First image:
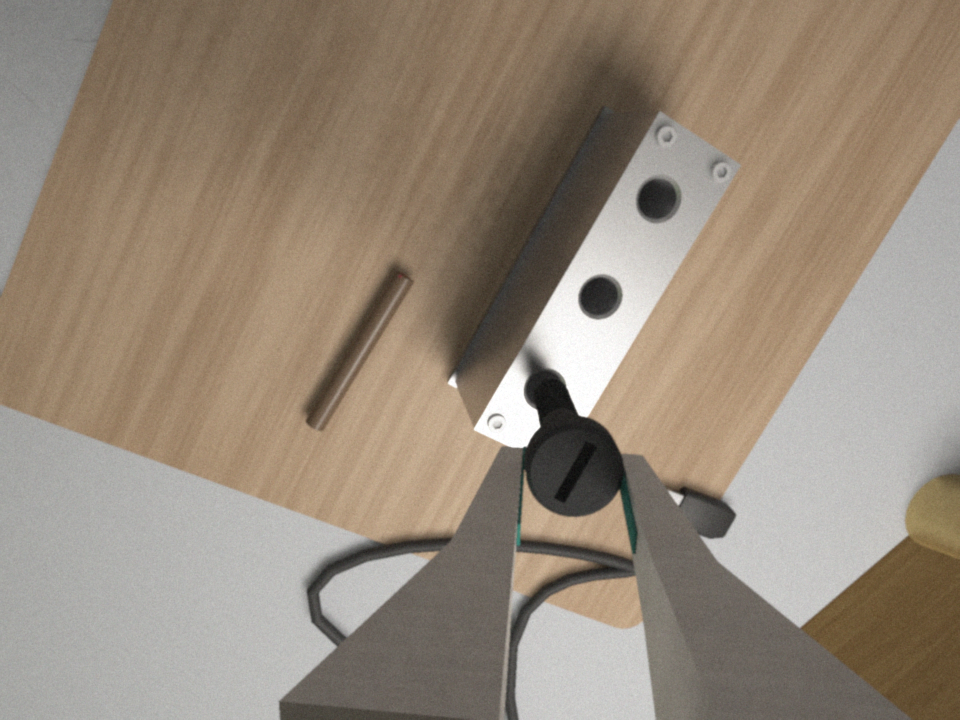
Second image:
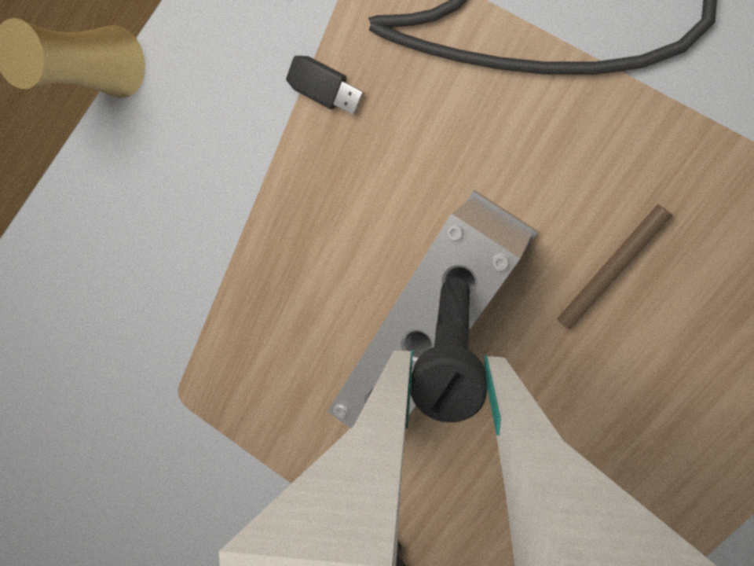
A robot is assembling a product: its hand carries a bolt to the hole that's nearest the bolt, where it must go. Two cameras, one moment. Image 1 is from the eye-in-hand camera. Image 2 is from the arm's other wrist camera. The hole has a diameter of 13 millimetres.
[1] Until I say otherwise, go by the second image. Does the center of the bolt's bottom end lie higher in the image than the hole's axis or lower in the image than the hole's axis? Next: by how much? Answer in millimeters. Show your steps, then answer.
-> Tip at (455, 290), hole at (459, 282)
Gap along the axis ≈ 7.9 mm
Pushed straight in, it lands at (459, 284)
Its miss has a component of 2.2 px down in the image
Scale that way ≈ 2.26 px/mm
Offset = 2.2 / 2.26 = 1.0 mm
Answer: Lower, 1.0 mm

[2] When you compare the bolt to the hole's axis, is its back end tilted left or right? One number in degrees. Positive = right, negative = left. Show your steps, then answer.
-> Tip at (455, 290)
50 mm back along its center line: (450, 351)
If it were straight, that would be at (422, 333)
The difference has a component of 27.8 px right
At about 2.95 px/mm, that's 27.8 / 2.95 = 9.4 mm
Its back end leans asin(9.4 / 50) = 11° that way, so its tip points left
Answer: 11

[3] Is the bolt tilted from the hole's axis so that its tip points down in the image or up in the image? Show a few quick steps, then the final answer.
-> Tip at (455, 290)
50 mm back along its center line: (450, 351)
If it were straight, that would be at (422, 333)
The difference has a component of 16.1 px down in the image
At about 2.78 px/mm, that's 16.1 / 2.78 = 5.8 mm
Its back end leans asin(5.8 / 50) = 7° that way, so its tip points up in the image
Answer: Up
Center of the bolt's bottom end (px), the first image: (551, 395)
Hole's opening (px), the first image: (545, 390)
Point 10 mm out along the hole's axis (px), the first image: (552, 400)
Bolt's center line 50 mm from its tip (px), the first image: (565, 440)
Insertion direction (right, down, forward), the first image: [-0.16, -0.29, 0.94]
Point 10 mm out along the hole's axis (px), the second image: (454, 289)
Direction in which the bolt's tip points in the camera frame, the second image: [0.16, -0.39, 0.91]
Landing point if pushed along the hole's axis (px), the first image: (545, 387)
